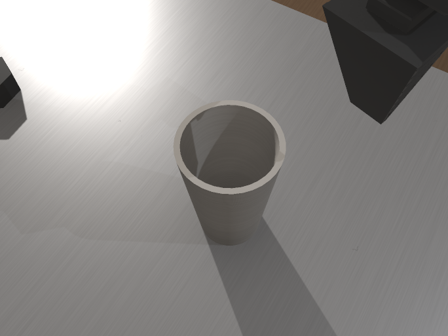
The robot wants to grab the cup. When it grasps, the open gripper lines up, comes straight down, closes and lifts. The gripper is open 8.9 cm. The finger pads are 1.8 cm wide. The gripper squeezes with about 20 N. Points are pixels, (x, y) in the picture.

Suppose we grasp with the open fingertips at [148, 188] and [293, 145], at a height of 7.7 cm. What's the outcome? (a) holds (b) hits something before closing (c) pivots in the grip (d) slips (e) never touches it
a
